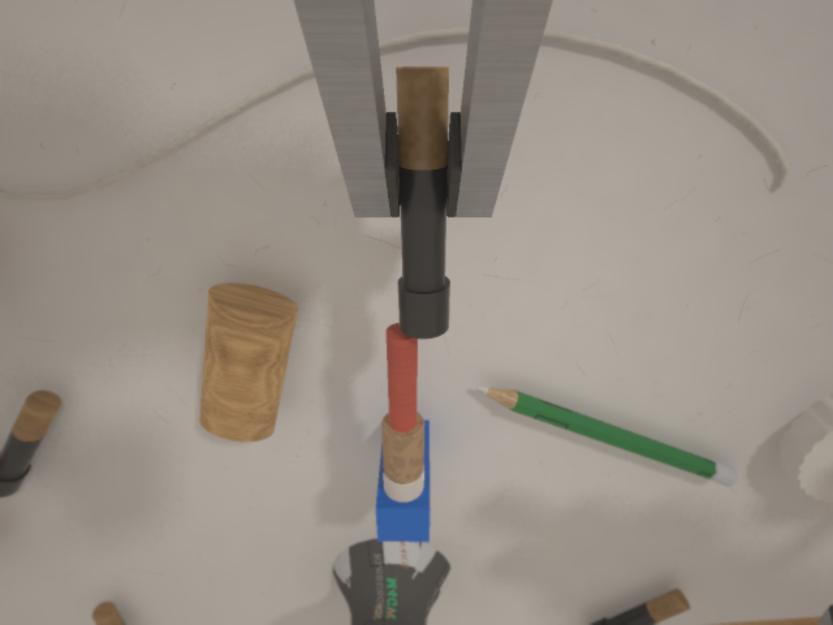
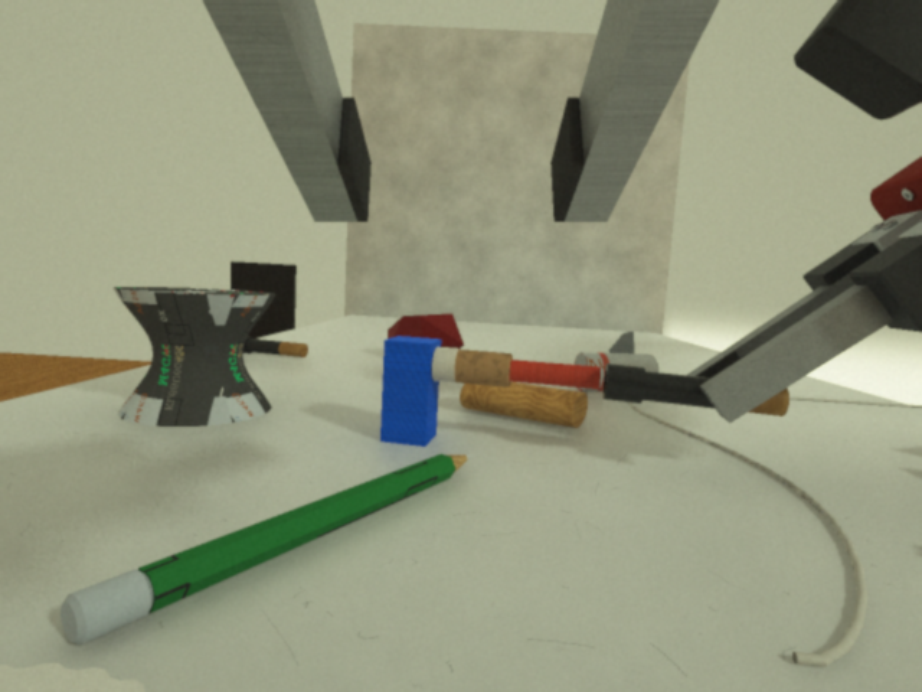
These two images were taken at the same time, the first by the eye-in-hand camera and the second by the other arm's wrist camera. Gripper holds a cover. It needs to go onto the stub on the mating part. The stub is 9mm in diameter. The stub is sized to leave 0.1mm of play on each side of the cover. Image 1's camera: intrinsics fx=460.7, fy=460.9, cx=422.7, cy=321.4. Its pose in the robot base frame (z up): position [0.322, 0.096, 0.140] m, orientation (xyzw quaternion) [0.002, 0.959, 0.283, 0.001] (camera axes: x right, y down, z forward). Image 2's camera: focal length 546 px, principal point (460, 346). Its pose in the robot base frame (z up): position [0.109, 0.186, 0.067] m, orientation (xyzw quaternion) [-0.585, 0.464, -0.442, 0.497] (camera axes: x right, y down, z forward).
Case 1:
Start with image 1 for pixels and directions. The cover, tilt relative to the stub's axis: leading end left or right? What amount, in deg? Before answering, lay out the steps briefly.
Leading end at (424, 326)
50 mm back along its center line: (422, 134)
If it were straight, that would be at (427, 135)
The difference has a component of 4.6 px left
At about 4.53 px/mm, that's 4.6 / 4.53 = 1.0 mm
Its rear end leans asin(1.0 / 50) = 1° that way, so its leading end points right
Answer: Right, 1 degree
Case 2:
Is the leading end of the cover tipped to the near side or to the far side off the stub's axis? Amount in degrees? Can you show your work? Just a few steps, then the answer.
Leading end at (424, 326)
50 mm back along its center line: (422, 134)
If it were straight, that would be at (427, 135)
The difference has a component of 1.4 px to the far side
At about 0.93 px/mm, that's 1.4 / 0.93 = 1.5 mm
Its rear end leans asin(1.5 / 50) = 2° that way, so its leading end points to the near side
Answer: Near side, 2 degrees
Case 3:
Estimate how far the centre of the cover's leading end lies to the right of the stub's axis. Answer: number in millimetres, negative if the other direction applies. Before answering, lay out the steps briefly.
Leading end at (424, 326), stub at (401, 331)
Gap along the axis ≈ 1.8 mm
Pushed straight on, it lands at (424, 331)
Its miss has a component of 22.3 px right
Scale that way ≈ 3.57 px/mm
Offset = 22.3 / 3.57 = 6.2 mm
Answer: 6.2
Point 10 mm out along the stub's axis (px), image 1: (401, 300)
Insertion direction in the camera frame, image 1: [-0.01, 0.84, 0.54]
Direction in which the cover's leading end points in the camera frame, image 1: [0.01, 0.86, 0.52]
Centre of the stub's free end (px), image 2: (599, 378)
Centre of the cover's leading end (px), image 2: (605, 381)
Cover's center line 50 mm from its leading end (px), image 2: (744, 396)
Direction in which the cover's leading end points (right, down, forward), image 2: [-0.98, -0.10, 0.16]
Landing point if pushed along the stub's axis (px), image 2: (600, 380)
